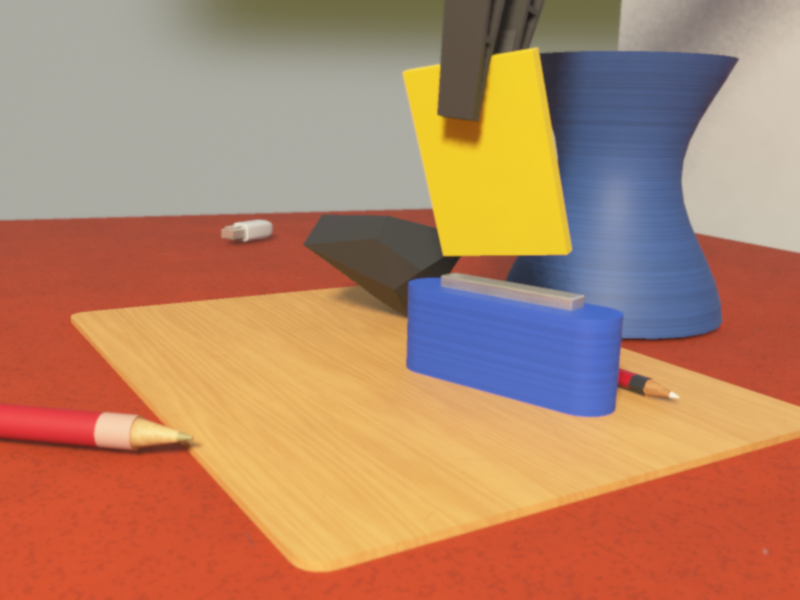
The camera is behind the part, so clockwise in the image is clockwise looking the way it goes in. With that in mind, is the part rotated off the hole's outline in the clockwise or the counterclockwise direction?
It's rotated off in the counterclockwise direction.
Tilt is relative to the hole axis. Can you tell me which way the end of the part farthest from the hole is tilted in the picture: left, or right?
Left
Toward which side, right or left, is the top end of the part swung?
left
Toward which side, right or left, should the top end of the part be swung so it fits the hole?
right
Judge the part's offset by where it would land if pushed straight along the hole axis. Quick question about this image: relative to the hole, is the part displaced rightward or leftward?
It's displaced leftward.
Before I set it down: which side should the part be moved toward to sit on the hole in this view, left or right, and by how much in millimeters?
Right, 2.4 millimeters
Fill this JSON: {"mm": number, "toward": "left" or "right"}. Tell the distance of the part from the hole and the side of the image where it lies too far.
{"mm": 2.4, "toward": "left"}
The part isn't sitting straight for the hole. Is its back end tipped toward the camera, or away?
Toward
